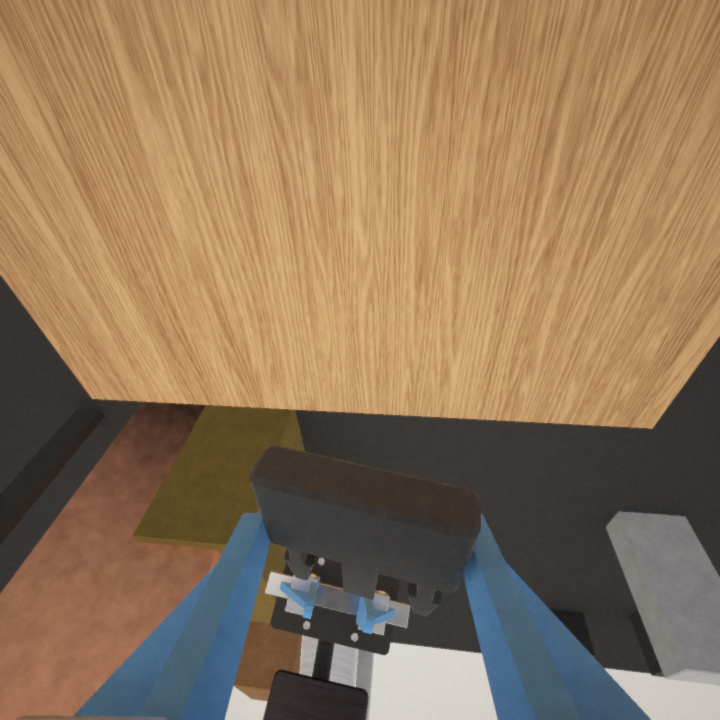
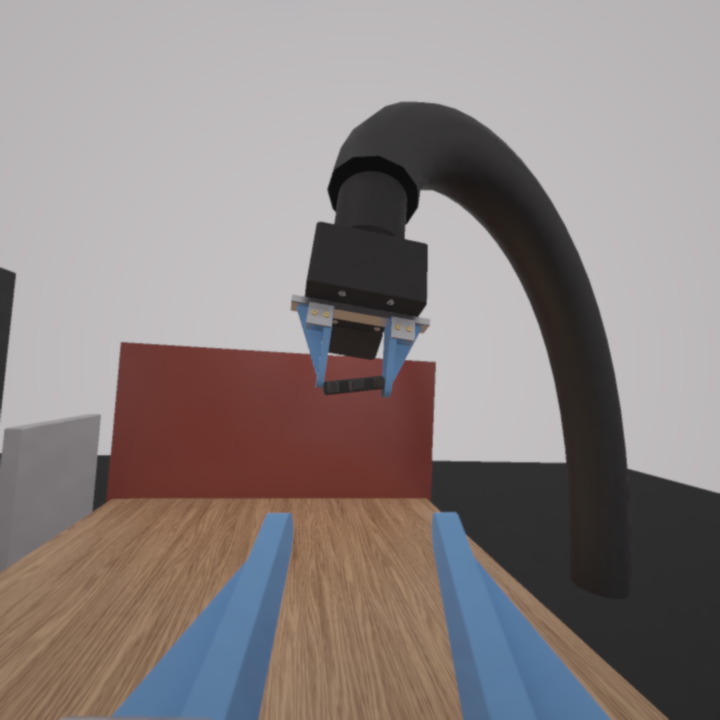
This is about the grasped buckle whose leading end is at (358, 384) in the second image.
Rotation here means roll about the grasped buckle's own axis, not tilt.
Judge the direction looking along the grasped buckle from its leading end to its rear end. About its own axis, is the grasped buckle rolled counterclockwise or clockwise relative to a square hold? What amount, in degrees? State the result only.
counterclockwise, 15°
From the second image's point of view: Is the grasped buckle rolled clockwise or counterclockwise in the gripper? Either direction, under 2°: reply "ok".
counterclockwise
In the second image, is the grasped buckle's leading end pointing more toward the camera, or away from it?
toward
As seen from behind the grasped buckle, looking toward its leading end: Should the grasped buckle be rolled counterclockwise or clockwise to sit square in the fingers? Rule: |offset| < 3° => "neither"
counterclockwise
